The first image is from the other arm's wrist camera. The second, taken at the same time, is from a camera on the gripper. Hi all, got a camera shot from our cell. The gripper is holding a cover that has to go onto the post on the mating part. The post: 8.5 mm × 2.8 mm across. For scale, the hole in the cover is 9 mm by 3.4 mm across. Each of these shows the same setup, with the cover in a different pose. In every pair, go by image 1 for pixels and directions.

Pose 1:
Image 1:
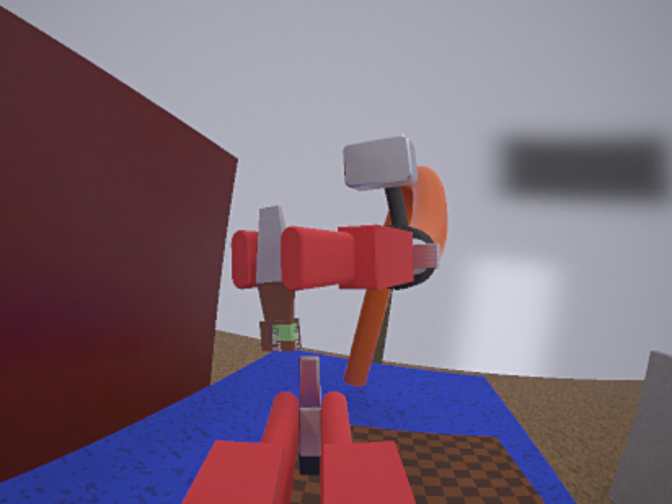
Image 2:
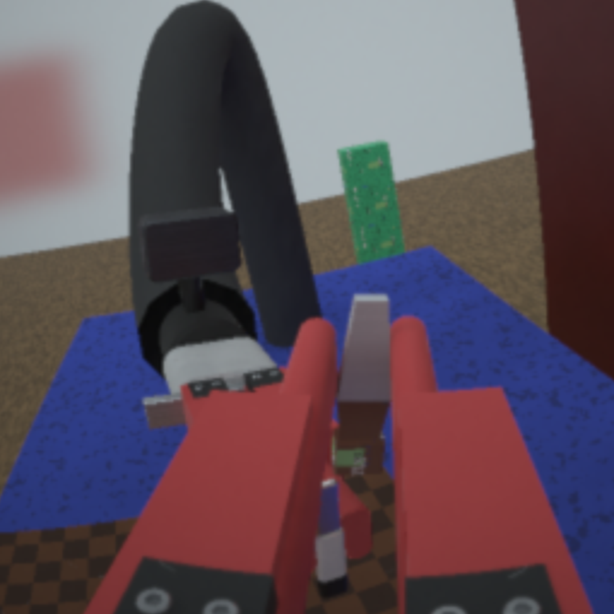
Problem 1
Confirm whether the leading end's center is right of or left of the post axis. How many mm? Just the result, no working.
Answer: left, 10.6 mm

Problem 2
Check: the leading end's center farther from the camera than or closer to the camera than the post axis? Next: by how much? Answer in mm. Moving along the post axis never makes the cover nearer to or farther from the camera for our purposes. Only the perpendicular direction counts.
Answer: farther, 0.9 mm

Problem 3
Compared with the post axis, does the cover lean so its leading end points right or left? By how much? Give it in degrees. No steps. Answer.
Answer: right, 4°

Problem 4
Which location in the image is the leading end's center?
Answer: (281, 350)

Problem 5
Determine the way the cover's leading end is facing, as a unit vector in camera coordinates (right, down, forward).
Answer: [0.09, 0.99, -0.13]

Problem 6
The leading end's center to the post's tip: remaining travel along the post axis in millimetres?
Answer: 2.8 mm

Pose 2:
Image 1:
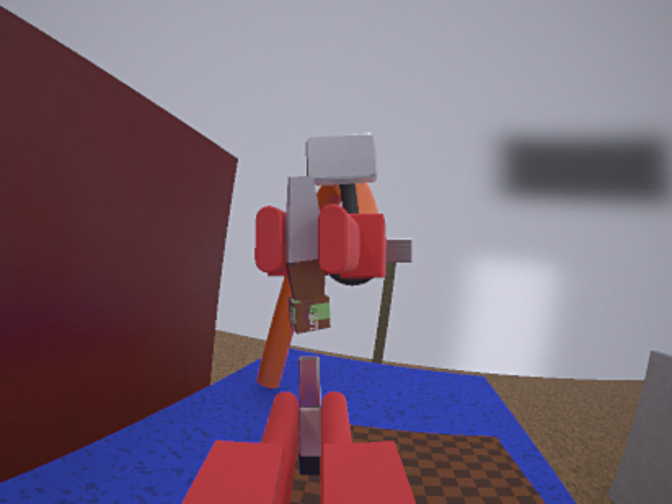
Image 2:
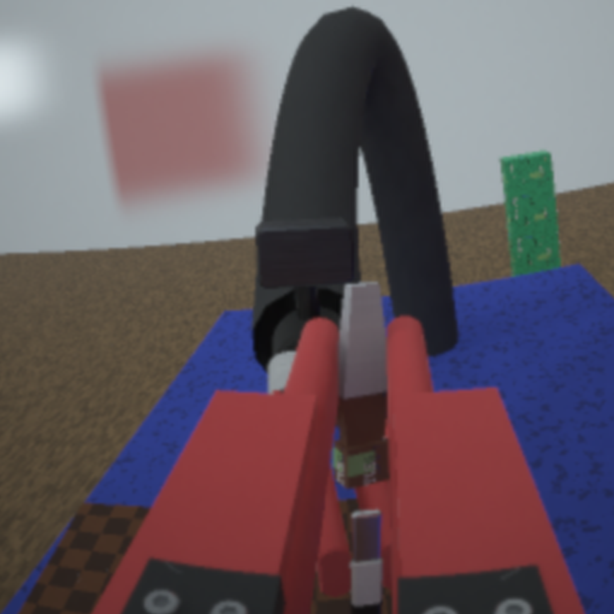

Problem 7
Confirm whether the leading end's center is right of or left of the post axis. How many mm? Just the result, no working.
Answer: right, 0.8 mm

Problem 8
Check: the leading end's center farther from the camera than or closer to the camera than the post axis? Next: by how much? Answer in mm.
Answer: closer, 1.5 mm

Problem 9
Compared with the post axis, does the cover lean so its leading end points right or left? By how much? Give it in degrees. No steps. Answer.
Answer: right, 3°

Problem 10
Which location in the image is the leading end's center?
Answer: (310, 327)

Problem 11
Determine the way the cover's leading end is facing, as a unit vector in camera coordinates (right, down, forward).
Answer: [0.06, 0.98, 0.18]

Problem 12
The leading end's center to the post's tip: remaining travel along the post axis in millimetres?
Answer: 12.2 mm

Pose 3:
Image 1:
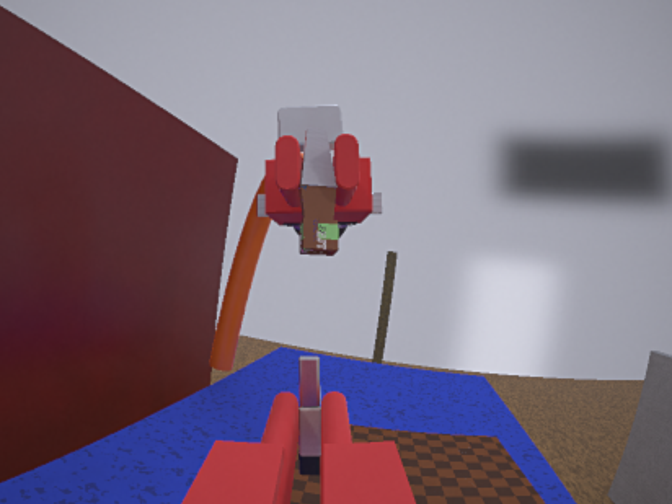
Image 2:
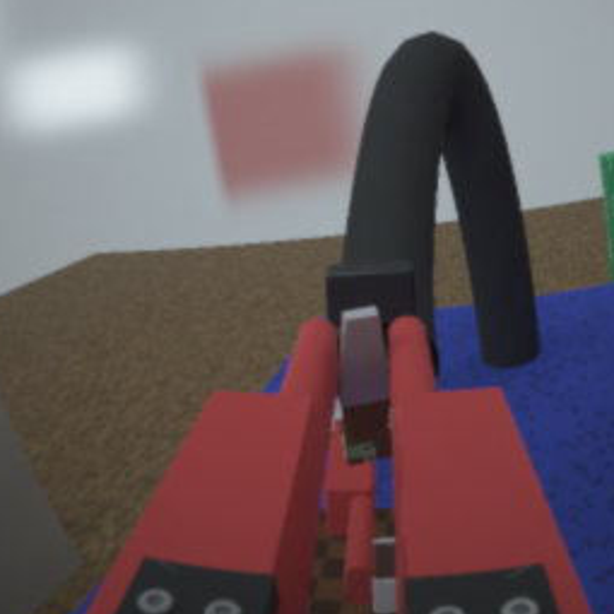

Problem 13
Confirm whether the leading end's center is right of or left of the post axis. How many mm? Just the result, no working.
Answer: right, 4.7 mm

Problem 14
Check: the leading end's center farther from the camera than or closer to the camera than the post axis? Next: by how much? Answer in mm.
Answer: closer, 0.2 mm

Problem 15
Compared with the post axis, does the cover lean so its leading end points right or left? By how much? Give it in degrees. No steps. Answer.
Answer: 0°

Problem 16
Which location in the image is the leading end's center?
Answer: (318, 252)

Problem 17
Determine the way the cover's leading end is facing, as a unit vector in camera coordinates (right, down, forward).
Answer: [0.01, 0.95, -0.30]

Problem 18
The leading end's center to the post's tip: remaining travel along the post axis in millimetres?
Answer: 41.1 mm

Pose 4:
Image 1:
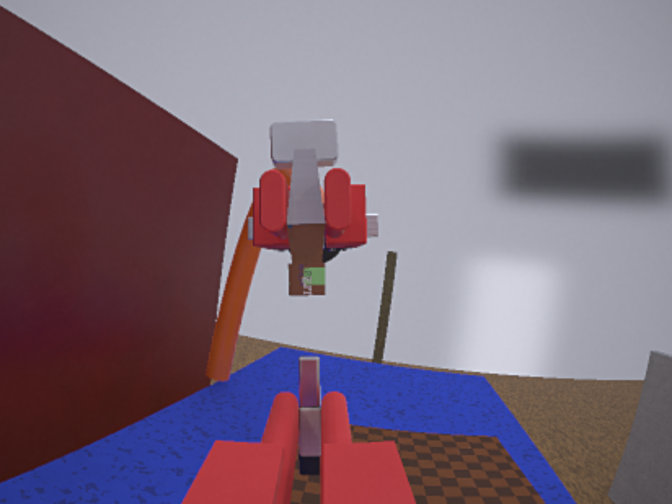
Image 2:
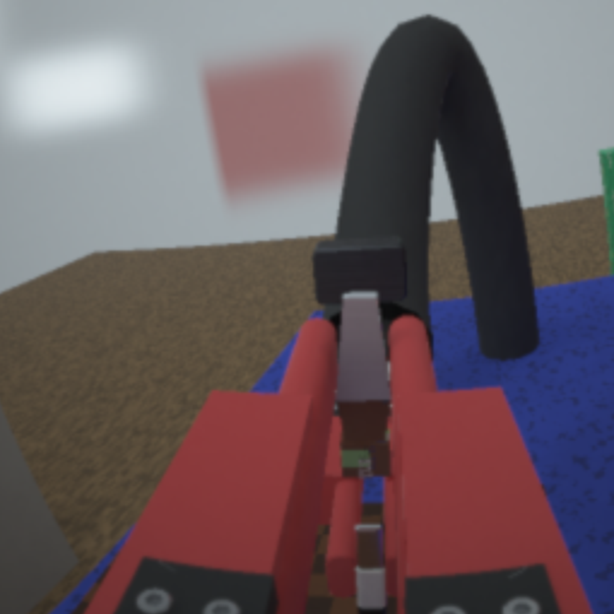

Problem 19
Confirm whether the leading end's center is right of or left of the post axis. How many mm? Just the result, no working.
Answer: 0.0 mm

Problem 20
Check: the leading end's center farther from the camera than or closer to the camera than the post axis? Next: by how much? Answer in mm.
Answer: 0.0 mm

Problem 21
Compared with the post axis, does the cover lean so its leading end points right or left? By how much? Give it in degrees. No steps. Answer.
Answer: 0°

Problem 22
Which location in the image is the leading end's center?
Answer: (307, 294)

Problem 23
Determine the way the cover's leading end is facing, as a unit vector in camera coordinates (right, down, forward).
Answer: [0.02, 1.00, -0.04]

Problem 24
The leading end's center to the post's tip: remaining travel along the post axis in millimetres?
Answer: 24.8 mm

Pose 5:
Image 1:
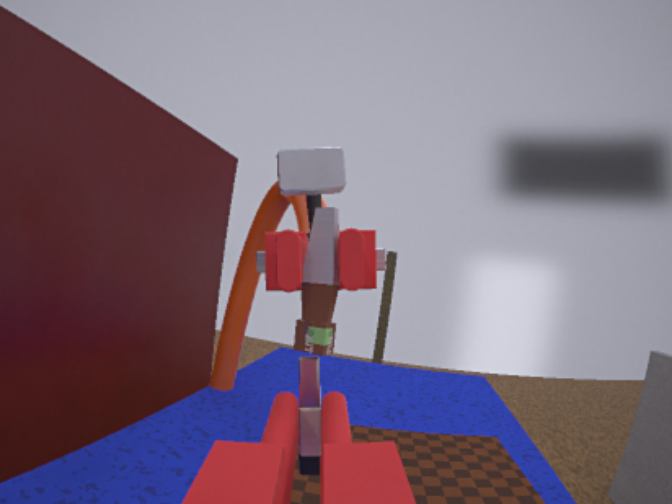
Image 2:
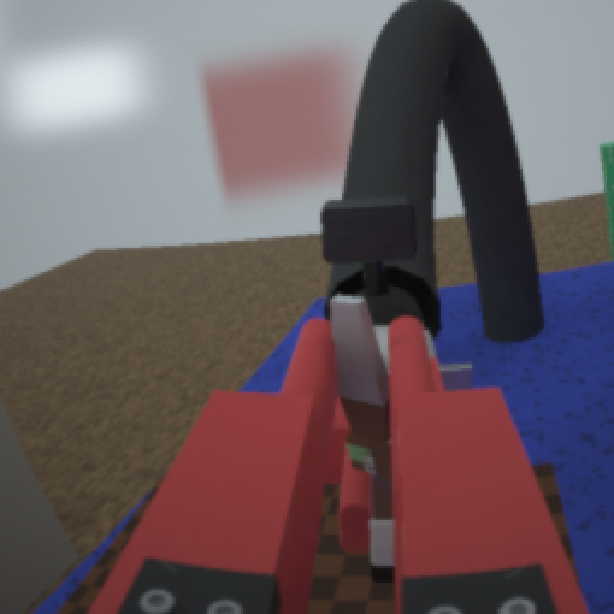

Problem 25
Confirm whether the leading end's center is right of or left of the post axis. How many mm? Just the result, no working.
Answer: right, 1.8 mm

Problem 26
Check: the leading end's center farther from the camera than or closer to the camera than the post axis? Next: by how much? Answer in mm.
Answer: farther, 0.3 mm

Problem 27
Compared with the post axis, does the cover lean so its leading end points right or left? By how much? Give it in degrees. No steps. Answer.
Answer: left, 7°

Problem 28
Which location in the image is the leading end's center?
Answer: (313, 351)

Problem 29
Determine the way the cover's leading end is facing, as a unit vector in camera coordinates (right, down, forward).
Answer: [-0.10, 0.99, -0.10]

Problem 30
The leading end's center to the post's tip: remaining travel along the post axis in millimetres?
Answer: 2.0 mm
